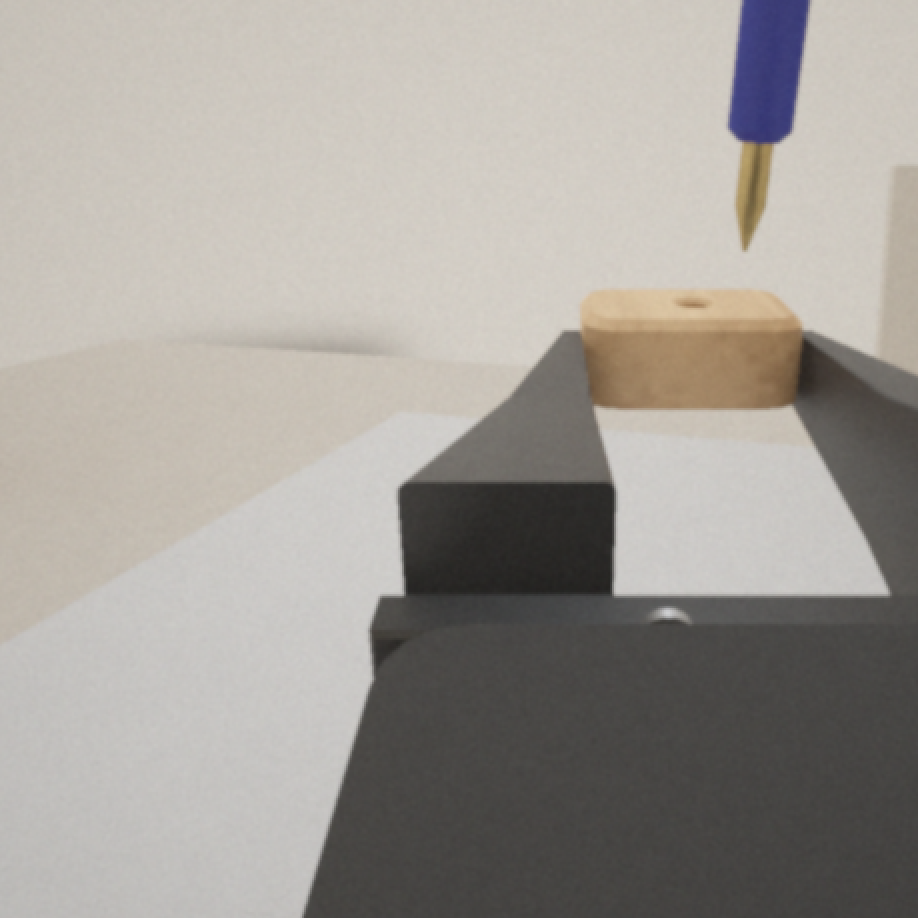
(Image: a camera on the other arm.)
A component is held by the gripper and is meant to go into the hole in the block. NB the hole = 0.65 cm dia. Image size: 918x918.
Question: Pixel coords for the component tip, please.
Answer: (744, 251)

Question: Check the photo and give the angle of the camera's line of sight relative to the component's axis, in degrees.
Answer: 78

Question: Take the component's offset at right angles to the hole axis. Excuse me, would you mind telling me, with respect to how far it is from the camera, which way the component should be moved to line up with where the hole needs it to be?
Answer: Farther from the camera

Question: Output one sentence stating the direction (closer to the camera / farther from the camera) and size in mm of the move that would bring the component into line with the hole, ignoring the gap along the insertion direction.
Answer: Move it 7.3 mm farther from the camera.

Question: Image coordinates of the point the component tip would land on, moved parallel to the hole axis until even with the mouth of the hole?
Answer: (739, 314)

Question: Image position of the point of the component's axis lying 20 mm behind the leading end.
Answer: (758, 141)

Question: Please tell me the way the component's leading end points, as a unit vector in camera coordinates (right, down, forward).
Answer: [-0.05, 0.94, 0.33]

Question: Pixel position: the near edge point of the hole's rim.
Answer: (692, 306)

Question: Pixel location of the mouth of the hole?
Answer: (693, 302)

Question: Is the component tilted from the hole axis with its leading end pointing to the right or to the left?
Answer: Left

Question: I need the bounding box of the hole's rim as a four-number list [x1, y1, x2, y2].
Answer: [676, 298, 709, 306]

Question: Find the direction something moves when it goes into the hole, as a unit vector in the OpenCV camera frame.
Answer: [0.00, 0.95, 0.31]
